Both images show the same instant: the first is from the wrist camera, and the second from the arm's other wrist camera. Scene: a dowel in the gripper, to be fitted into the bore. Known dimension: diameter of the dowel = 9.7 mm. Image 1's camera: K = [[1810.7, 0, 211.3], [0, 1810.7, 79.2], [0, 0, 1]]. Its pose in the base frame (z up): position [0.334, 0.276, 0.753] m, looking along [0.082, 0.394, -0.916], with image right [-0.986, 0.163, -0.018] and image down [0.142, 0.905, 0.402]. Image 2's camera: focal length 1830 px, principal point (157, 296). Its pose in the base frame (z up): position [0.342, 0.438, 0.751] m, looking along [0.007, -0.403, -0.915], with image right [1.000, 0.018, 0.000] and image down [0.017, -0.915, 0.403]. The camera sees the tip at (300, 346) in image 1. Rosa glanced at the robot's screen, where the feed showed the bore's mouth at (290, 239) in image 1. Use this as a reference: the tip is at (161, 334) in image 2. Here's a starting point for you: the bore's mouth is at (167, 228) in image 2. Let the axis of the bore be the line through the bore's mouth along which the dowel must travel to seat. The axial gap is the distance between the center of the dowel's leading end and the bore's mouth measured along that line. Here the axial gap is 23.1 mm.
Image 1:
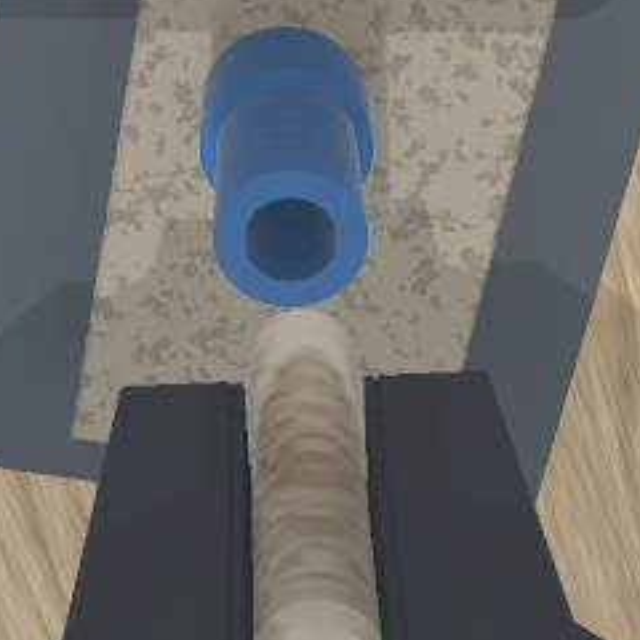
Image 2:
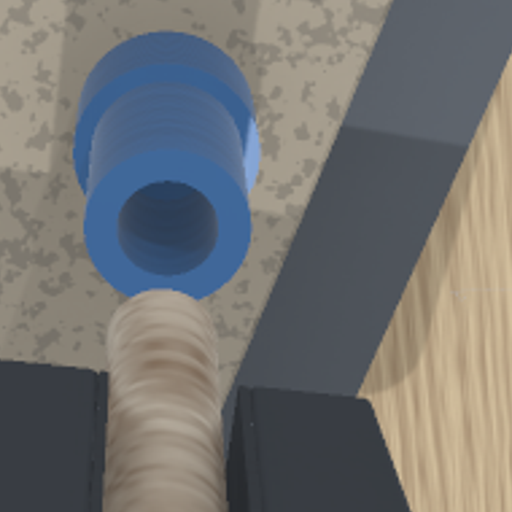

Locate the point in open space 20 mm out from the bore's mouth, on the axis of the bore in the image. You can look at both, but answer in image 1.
(294, 338)
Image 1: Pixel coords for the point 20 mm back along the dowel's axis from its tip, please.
(307, 471)
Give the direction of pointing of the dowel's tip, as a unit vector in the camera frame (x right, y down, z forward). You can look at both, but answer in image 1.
[0.02, -0.40, 0.92]
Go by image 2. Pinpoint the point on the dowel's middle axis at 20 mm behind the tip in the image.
(161, 441)
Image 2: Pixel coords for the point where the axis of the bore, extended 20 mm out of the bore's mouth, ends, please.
(168, 310)
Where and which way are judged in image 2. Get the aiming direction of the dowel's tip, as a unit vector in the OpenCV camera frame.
[0.00, -0.40, 0.92]
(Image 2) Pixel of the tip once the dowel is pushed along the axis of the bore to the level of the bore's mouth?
(161, 236)
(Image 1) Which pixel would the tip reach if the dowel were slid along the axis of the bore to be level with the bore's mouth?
(295, 232)
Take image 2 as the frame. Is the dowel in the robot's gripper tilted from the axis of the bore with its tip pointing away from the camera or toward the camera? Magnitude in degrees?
0.0°
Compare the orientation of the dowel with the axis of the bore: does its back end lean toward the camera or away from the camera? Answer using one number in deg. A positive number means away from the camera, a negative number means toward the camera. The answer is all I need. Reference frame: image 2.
0.0
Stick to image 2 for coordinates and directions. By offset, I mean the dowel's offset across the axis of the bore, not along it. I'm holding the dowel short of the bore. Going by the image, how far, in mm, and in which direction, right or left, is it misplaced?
1 mm, left
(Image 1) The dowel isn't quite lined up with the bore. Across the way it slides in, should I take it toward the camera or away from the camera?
away
